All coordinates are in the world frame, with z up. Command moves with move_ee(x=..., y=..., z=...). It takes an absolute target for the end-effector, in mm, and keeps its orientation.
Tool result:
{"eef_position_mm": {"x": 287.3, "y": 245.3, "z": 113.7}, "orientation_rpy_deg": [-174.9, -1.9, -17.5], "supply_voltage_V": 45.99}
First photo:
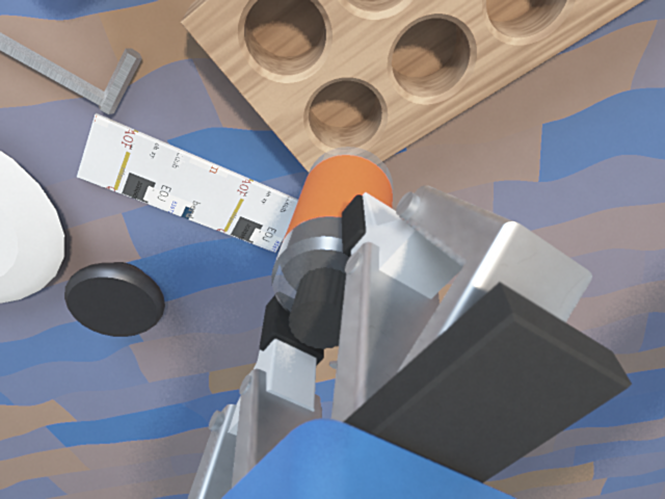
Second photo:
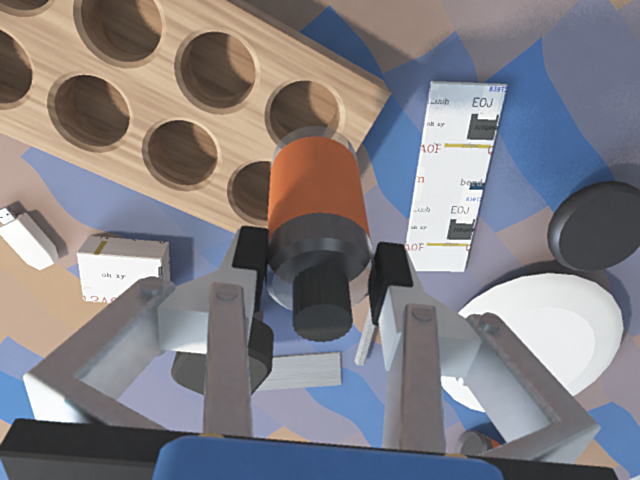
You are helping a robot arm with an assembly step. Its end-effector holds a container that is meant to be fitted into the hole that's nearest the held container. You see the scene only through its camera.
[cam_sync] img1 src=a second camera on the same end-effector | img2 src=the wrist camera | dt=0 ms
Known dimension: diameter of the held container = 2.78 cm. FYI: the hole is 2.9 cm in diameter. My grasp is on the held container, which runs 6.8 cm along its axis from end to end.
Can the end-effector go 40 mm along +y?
move_ee(x=287.3, y=285.3, z=113.7)
